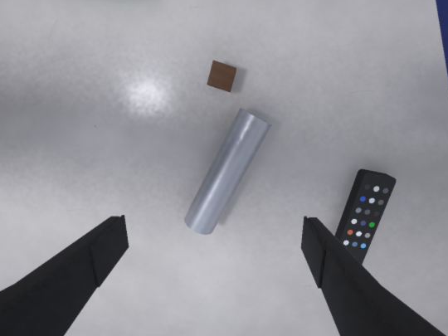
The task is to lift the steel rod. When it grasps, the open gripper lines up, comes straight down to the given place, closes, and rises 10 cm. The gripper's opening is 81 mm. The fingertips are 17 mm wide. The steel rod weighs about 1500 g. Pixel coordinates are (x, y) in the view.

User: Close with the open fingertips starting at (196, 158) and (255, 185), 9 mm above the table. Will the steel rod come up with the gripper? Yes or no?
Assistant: Yes
